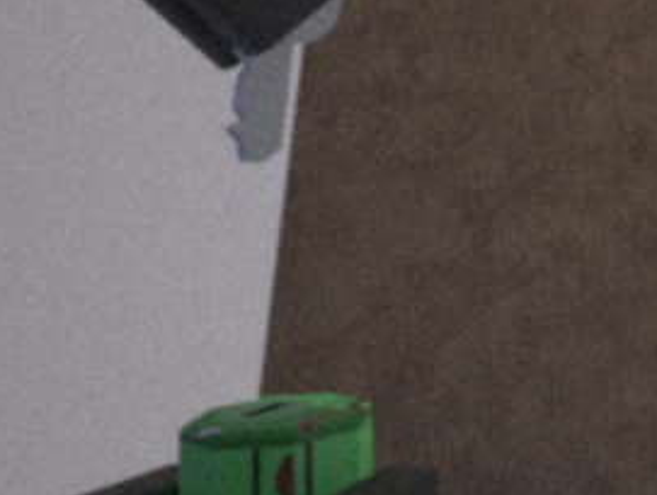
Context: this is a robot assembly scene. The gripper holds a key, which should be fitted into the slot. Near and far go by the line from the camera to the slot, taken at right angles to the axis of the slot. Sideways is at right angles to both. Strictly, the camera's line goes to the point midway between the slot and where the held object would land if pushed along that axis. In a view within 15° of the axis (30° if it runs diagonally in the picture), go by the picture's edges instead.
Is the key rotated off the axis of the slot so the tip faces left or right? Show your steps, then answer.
Tip at (250, 161)
10 mm back along its center line: (256, 105)
If it were straight, that would be at (249, 104)
The difference has a component of 6.9 px right
At about 6.8 px/mm, that's 6.9 / 6.8 = 1.0 mm
Its back end leans asin(1.0 / 10) = 6° that way, so its tip points left
Final answer: Left
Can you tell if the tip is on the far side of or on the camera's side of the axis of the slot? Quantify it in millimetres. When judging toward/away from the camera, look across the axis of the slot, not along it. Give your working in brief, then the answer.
Tip at (250, 161), slot at (265, 410)
Gap along the axis ≈ 43.1 mm
Pushed straight in, it lands at (251, 408)
Its miss has a component of 2.7 px away from the camera
Scale that way ≈ 1.23 px/mm
Offset = 2.7 / 1.23 = 2.2 mm
Final answer: Far side, 2.2 mm
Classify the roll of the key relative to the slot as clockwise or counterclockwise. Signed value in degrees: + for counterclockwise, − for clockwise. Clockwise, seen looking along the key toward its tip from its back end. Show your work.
Across its tip, its midline runs from (242, 160) to (257, 162)
Matched to the slot, that would run from (244, 160) to (255, 162)
So it's rolled about 21° clockwise
Final answer: -21
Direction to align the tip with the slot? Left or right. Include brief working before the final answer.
Tip at (250, 161), slot at (265, 410)
Gap along the axis ≈ 43.1 mm
Pushed straight in, it lands at (251, 408)
Its miss has a component of 13.5 px left
Scale that way ≈ 6.81 px/mm
Offset = 13.5 / 6.81 = 2.0 mm
Final answer: Right
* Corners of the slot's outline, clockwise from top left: (236, 416), (275, 403), (291, 403), (253, 417)
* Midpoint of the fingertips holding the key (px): (284, 30)
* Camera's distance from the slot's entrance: 16.1 cm
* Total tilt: 7 deg
